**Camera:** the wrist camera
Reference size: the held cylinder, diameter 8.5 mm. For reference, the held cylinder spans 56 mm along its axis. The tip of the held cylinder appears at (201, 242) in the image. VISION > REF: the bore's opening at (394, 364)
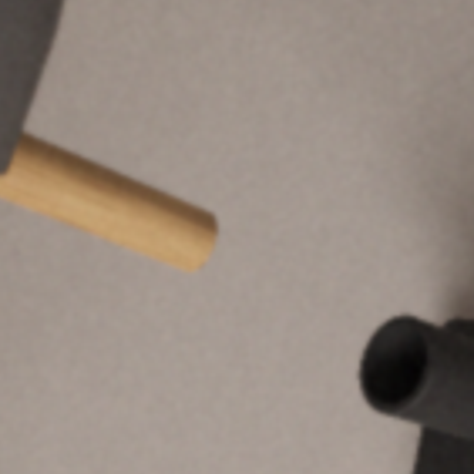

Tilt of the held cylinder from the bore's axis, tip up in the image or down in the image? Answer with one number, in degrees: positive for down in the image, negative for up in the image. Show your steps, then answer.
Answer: Tip at (201, 242)
20 mm back along its center line: (69, 187)
If it were straight, that would be at (74, 194)
The difference has a component of 5.3 px up in the image
At about 8.12 px/mm, that's 5.3 / 8.12 = 0.7 mm
Its rear end leans asin(0.7 / 20) = 2° that way, so its tip points down in the image
=> +2
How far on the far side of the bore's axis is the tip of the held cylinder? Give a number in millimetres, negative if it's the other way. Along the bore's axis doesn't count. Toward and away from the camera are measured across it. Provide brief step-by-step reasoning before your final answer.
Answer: Tip at (201, 242), bore at (394, 364)
Gap along the axis ≈ 20.9 mm
Pushed straight in, it lands at (313, 285)
Its miss has a component of 103.2 px farther from the camera
Scale that way ≈ 5.04 px/mm
Offset = 103.2 / 5.04 = 20.5 mm
=> +20.5
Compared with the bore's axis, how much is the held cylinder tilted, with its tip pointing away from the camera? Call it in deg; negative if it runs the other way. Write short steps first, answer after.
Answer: If it were straight, the held cylinder would be seen about 56° from end-on
It's seen about 62° from end-on
Its rear end leans 62 - 56 = 6° farther from the camera, so its tip points closer to the camera
=> -6
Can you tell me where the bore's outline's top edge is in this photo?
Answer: (409, 324)
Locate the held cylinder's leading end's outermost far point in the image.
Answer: (188, 239)
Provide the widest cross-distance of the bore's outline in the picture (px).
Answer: 84 px
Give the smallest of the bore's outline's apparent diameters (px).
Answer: 60 px
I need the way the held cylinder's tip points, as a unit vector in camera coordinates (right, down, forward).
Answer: [0.85, 0.34, 0.40]
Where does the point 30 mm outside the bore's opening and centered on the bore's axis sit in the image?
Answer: (217, 304)
